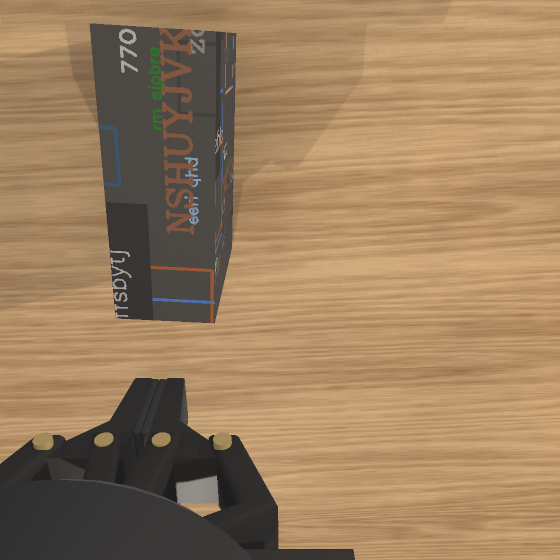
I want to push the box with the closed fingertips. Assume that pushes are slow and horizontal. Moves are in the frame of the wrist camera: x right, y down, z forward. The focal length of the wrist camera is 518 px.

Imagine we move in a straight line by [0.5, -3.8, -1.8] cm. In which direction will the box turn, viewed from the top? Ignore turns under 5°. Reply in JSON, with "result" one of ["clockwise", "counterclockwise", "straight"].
{"result": "straight"}

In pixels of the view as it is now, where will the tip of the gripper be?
[165, 274]

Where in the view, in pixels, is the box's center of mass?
[180, 165]

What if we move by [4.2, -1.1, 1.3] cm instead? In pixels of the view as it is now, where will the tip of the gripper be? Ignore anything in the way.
[296, 355]

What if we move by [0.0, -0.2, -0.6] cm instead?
[157, 396]

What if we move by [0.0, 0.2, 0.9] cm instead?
[168, 397]

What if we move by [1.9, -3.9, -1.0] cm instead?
[221, 270]

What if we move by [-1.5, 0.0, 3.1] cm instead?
[141, 379]

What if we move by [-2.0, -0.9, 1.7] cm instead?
[114, 360]
